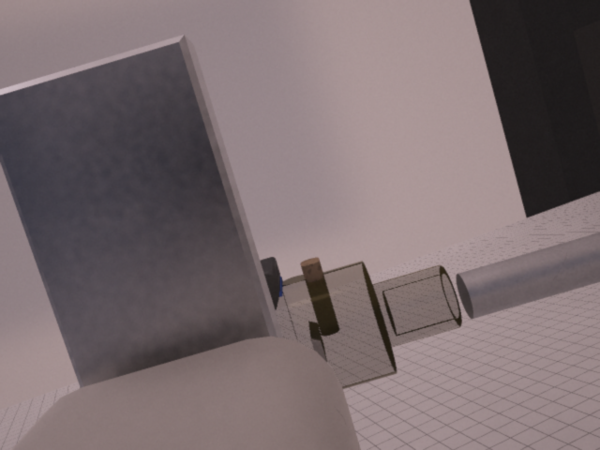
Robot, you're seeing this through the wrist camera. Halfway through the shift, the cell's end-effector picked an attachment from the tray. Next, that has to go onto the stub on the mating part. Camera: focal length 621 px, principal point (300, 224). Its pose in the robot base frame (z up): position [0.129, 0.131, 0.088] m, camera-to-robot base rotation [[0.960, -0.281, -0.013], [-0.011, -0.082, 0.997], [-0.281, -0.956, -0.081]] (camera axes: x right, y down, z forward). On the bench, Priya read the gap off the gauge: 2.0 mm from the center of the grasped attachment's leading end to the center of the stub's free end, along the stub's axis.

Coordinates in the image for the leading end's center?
(450, 295)

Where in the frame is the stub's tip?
(464, 296)

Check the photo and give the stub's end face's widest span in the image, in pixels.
47

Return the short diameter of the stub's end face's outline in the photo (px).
10

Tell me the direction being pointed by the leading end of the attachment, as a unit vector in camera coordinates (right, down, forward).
[0.96, -0.28, -0.01]

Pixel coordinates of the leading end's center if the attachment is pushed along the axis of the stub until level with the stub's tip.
(458, 293)

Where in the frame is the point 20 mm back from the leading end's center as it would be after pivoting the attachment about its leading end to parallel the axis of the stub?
(371, 318)

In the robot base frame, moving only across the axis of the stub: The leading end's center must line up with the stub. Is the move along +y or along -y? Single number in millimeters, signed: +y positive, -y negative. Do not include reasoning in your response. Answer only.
-6.3

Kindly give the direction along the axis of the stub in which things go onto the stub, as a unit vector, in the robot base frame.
[1.00, 0.00, 0.00]

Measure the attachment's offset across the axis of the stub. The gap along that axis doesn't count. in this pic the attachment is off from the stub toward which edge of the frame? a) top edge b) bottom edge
a

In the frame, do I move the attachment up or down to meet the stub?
down

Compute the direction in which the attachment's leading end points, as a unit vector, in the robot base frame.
[1.00, 0.00, 0.00]

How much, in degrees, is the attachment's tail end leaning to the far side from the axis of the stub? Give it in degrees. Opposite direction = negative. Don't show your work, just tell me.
0

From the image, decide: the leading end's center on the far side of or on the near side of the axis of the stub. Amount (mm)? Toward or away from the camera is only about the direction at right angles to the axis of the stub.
6.2 mm to the far side
